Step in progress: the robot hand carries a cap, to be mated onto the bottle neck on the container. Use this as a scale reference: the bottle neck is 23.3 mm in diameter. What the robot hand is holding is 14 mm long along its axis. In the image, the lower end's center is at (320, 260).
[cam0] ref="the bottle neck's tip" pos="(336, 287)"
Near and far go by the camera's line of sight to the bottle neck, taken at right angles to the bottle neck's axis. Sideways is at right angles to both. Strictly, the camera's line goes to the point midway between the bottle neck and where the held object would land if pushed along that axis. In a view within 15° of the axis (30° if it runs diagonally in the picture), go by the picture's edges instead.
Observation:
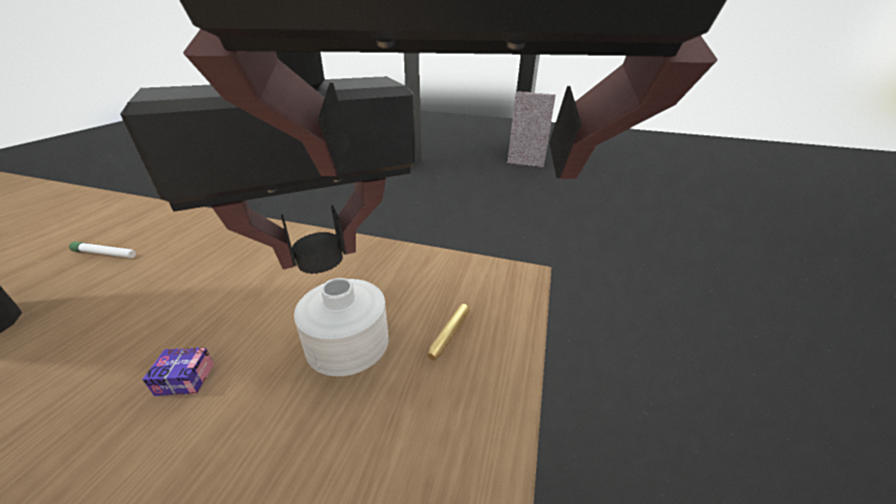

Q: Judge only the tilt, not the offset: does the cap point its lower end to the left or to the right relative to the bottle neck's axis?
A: right

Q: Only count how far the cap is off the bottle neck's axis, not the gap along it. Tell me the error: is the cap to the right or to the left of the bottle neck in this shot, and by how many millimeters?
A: To the left, 7.0 millimeters

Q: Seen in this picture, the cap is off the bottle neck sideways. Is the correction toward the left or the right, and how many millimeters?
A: Toward the right, 7.0 mm

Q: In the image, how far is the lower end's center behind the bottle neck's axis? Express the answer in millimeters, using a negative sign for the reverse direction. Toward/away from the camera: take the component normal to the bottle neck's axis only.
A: -7.8
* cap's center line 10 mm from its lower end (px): (317, 248)
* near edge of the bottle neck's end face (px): (339, 296)
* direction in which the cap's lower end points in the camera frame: [0.06, 0.84, 0.54]
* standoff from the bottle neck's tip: 30.6 mm
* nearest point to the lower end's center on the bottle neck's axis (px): (330, 252)
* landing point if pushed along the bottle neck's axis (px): (328, 295)
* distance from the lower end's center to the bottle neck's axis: 10.5 mm
